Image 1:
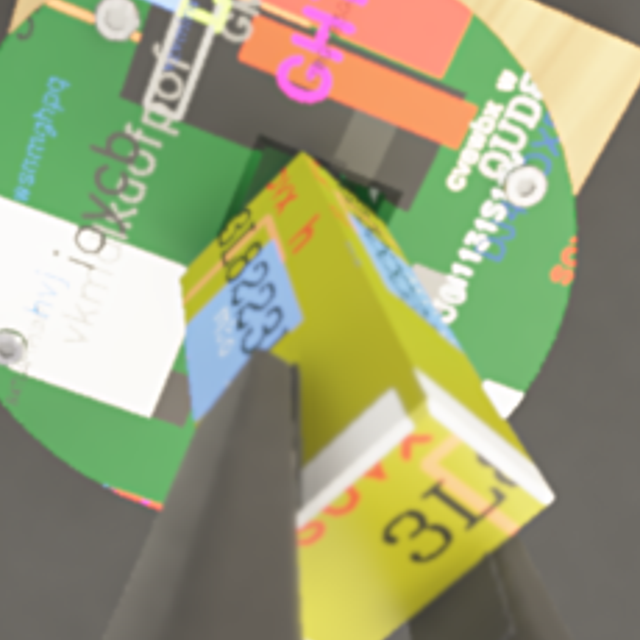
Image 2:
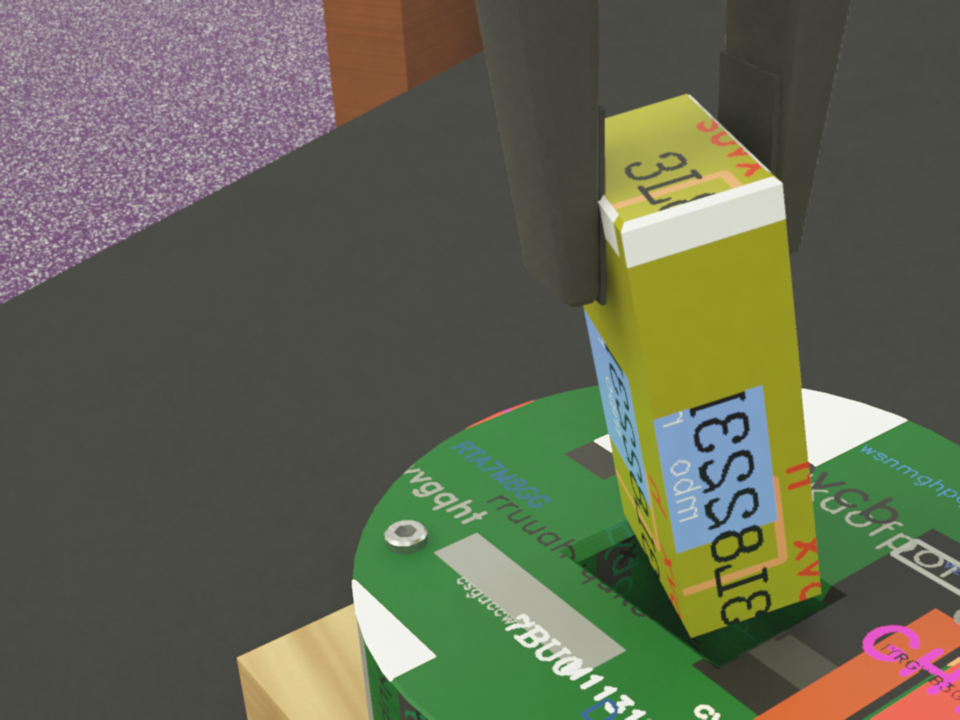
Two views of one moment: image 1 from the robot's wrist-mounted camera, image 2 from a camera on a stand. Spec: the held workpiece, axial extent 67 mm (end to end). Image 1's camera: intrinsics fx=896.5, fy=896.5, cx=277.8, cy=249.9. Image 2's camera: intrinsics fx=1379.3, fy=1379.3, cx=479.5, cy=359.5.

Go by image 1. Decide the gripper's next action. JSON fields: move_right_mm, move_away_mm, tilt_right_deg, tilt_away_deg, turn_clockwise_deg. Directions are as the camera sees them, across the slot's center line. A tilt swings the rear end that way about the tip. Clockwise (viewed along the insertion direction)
{"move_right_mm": 1.6, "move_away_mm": 2.3, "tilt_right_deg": -10, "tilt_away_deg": -4, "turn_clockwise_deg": -22}
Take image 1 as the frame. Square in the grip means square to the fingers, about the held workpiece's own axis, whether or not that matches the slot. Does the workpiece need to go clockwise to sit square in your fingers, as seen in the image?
No
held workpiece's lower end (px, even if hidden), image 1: (281, 249)
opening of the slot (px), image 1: (290, 255)
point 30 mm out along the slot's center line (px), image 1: (290, 340)
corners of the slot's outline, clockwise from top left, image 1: (265, 149), (387, 198), (313, 352), (198, 310)
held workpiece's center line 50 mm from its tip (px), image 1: (349, 441)
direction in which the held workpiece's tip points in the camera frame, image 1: [-0.15, -0.44, 0.89]
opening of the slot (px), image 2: (698, 572)
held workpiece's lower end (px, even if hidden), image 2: (717, 555)
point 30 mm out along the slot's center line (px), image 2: (702, 398)
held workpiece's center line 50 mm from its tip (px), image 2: (675, 269)
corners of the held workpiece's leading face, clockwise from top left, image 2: (630, 518), (738, 483), (814, 595), (694, 636)
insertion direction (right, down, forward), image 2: [0.06, 0.88, 0.47]
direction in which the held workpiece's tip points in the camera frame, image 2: [0.20, 0.81, 0.55]
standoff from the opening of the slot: 2.9 mm
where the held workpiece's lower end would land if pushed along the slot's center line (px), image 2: (717, 571)
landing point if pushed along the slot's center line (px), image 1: (281, 242)
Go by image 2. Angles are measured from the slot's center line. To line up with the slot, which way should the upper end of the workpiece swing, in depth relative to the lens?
Away from the lens
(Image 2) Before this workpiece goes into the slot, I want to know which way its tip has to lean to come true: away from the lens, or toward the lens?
Toward the lens
